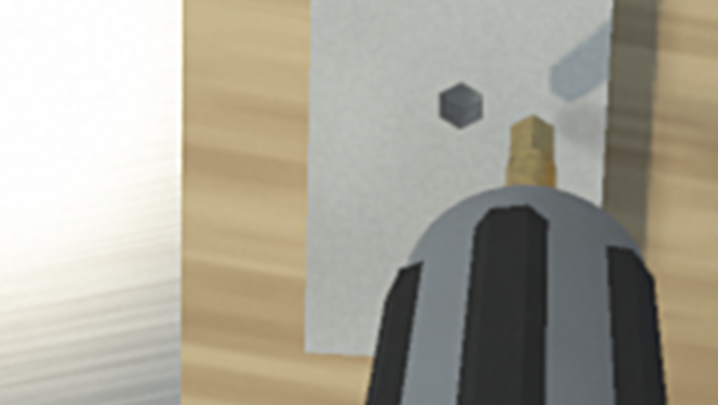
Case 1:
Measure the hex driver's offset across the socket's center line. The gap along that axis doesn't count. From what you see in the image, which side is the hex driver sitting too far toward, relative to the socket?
The right

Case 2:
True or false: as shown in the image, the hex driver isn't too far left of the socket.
True

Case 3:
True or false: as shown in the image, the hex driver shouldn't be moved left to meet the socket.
False
